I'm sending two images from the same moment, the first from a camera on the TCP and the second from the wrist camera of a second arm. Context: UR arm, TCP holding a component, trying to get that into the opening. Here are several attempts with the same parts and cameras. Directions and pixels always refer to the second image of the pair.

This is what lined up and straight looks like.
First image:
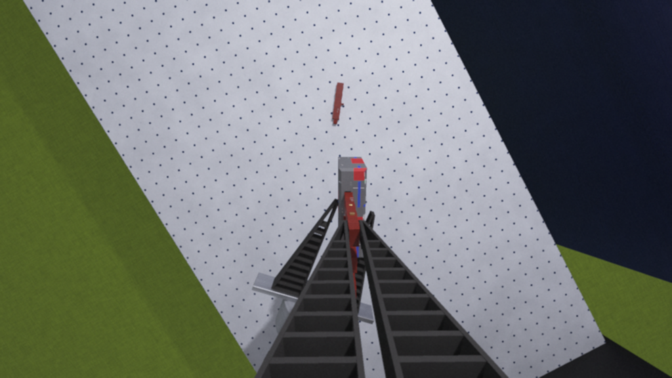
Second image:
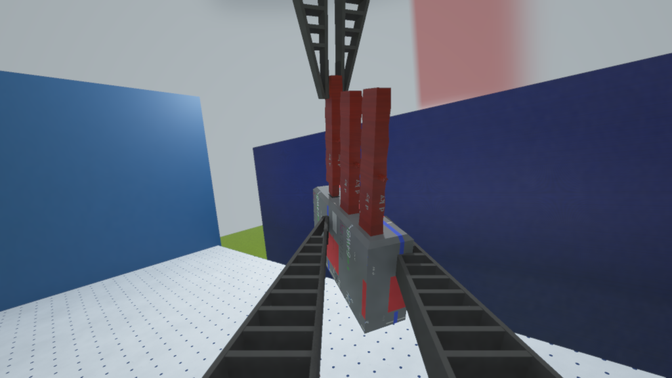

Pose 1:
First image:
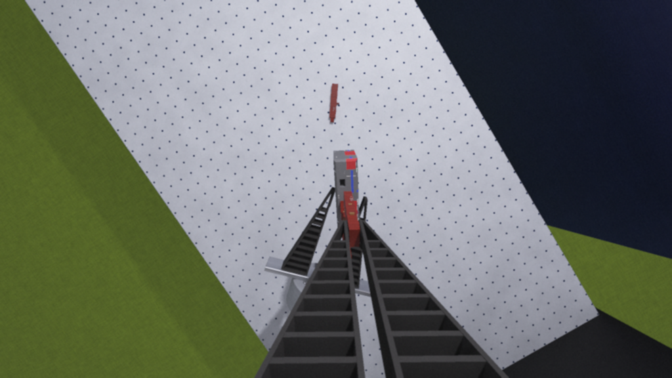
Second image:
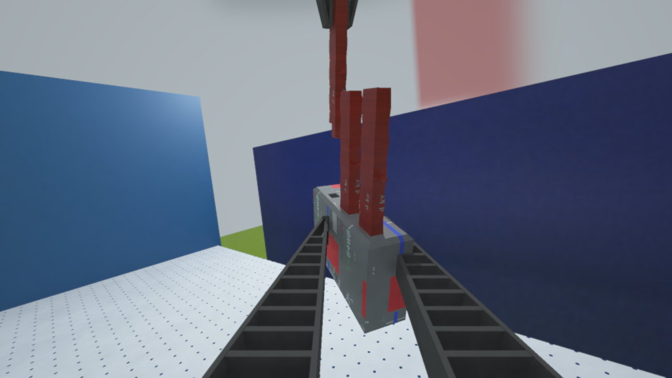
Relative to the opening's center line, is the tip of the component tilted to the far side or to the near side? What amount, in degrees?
0 deg
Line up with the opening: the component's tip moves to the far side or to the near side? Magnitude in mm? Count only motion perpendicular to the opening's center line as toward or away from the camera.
2.0 mm to the near side
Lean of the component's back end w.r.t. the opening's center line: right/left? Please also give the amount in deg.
1 deg right
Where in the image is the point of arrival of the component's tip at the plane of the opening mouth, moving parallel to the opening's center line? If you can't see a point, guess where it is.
[337, 194]
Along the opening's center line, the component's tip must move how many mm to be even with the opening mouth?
37.6 mm

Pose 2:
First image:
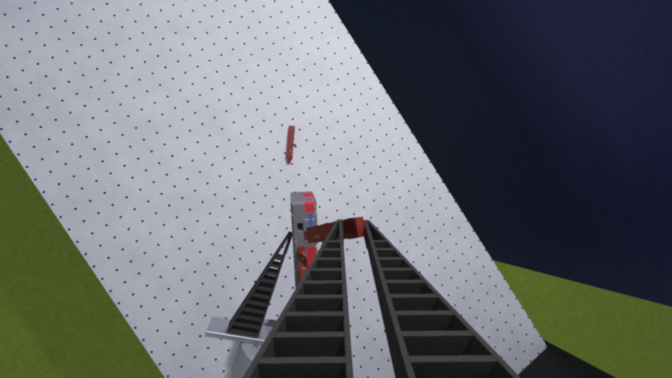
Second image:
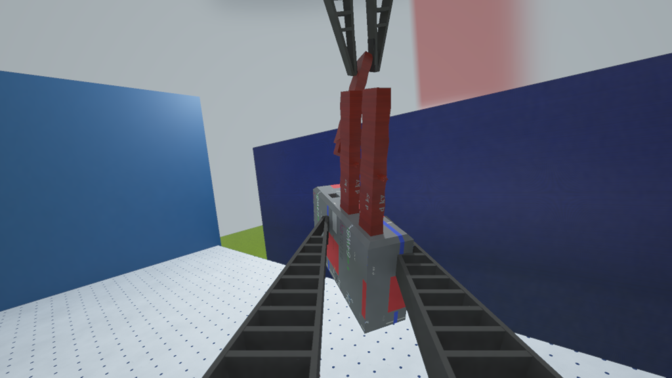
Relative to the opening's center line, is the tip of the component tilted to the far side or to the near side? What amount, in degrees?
29 deg to the near side
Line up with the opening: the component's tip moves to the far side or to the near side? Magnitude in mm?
2.6 mm to the near side
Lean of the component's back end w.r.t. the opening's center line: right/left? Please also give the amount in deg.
15 deg right
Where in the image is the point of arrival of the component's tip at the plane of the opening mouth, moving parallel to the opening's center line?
[338, 194]
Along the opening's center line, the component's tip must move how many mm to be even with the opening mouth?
26.9 mm

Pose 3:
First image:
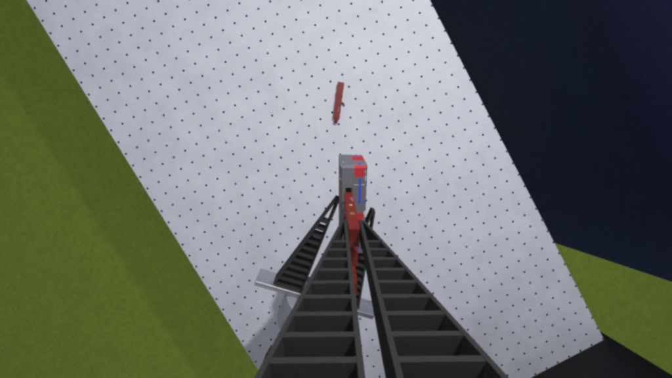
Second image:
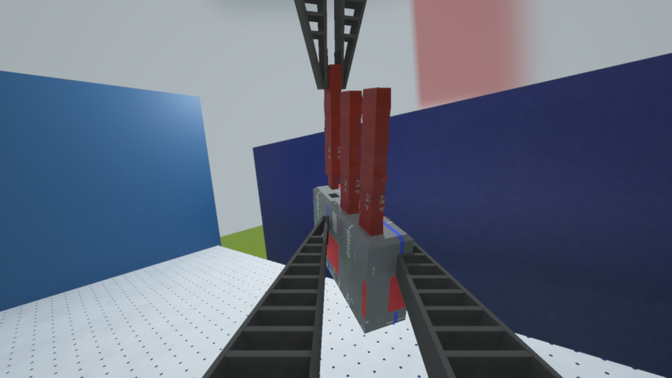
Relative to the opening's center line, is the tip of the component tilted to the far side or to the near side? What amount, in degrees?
0 deg
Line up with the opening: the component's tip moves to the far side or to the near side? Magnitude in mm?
1.6 mm to the far side
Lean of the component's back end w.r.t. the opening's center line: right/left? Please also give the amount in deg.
0 deg
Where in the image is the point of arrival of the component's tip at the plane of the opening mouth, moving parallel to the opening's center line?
[333, 196]
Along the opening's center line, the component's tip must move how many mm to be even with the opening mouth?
5.7 mm

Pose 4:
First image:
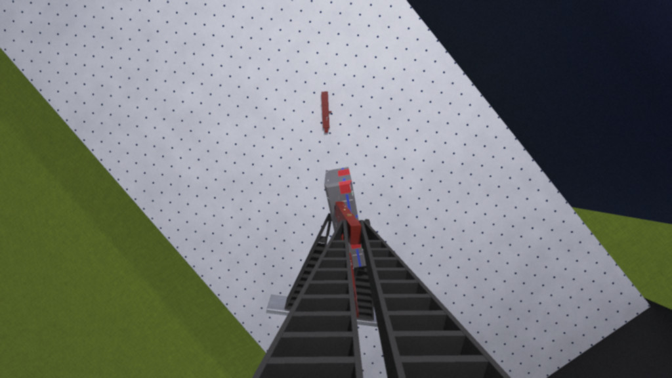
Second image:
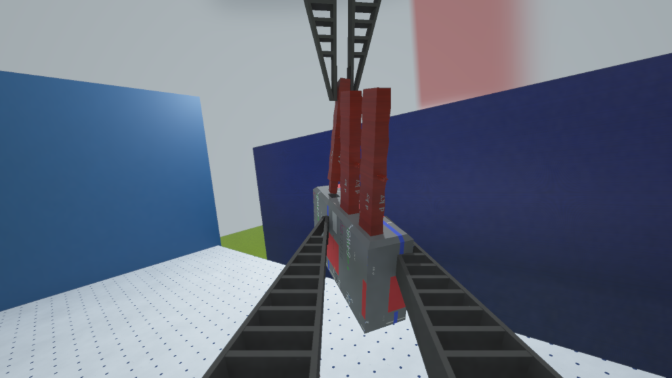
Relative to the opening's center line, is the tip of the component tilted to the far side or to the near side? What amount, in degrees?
10 deg to the near side
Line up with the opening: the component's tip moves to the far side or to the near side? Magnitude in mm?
3.2 mm to the near side
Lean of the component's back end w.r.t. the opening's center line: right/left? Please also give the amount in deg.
6 deg right
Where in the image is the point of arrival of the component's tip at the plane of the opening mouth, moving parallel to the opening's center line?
[332, 193]
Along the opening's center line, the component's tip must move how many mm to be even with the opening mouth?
0.9 mm

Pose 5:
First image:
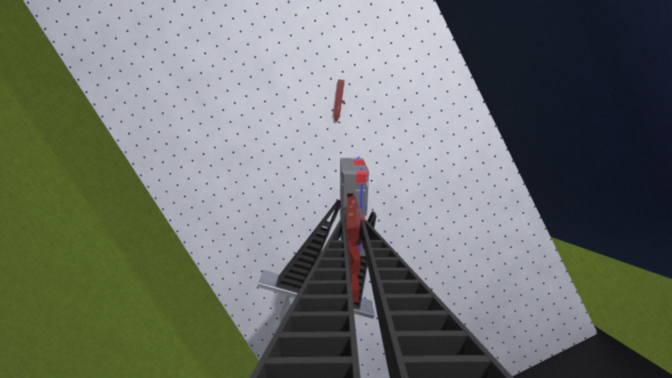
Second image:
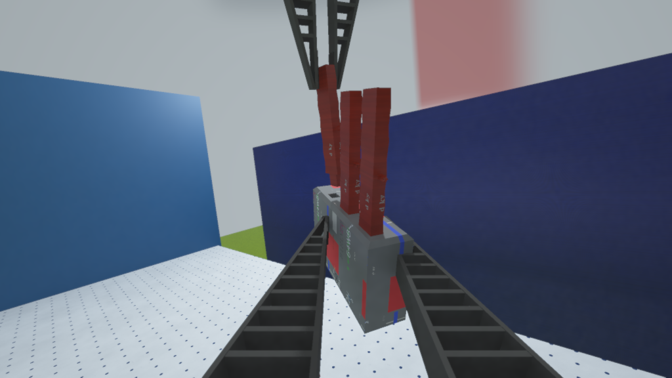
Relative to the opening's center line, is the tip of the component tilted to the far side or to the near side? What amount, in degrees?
4 deg to the near side
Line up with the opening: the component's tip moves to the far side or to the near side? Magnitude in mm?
0.9 mm to the near side
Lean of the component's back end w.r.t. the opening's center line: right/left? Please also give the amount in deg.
6 deg left
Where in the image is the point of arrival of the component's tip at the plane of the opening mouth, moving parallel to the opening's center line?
[336, 194]
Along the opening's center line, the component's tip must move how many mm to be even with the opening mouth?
6.5 mm
